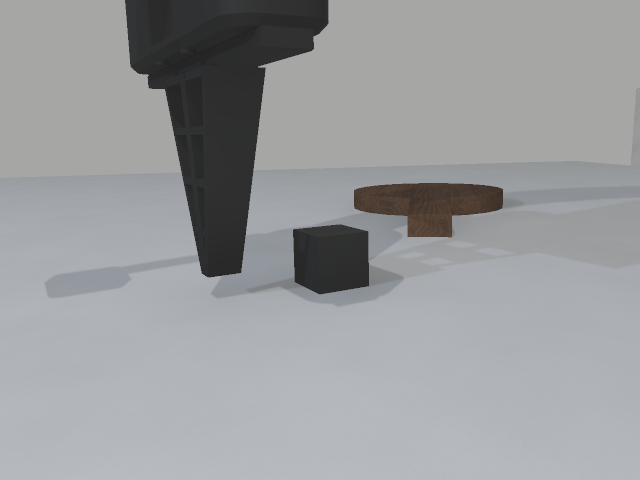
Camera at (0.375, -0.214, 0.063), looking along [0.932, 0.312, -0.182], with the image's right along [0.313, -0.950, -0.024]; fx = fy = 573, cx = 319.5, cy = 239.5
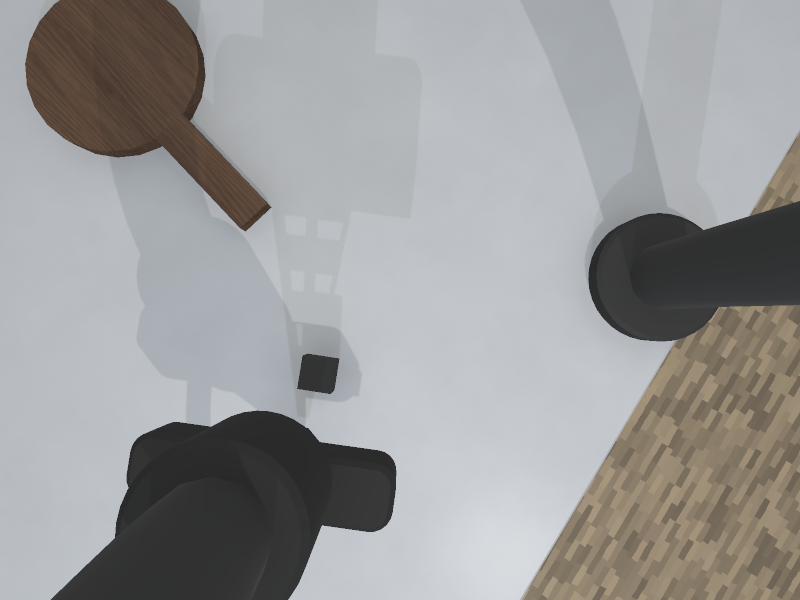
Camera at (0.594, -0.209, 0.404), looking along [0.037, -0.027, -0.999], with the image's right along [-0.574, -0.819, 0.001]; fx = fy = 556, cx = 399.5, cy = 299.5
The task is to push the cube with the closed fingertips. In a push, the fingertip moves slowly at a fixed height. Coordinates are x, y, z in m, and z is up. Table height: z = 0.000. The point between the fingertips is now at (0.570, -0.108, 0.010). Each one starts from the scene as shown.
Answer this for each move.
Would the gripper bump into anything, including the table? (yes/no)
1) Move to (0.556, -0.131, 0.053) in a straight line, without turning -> no
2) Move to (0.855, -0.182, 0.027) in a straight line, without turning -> no
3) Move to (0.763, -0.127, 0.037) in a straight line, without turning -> no
